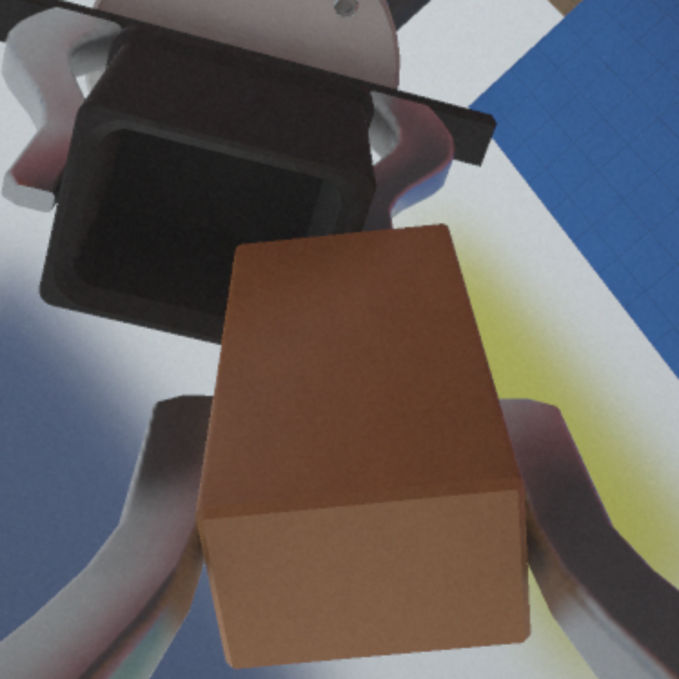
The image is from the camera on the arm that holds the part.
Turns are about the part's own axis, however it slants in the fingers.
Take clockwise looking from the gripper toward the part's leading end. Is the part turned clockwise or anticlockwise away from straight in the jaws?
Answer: Anticlockwise
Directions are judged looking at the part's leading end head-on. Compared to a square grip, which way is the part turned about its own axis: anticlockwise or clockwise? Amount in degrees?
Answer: Clockwise, 8°
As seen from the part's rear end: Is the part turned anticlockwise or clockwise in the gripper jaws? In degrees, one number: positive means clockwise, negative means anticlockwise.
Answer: -8
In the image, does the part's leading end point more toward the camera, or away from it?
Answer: Away
